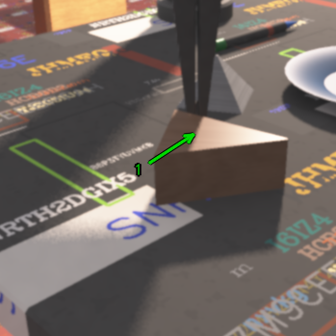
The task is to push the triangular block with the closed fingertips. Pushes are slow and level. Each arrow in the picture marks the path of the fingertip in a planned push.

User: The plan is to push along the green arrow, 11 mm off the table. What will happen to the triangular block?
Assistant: It slides, and turns clockwise by about 20° (seen from above).
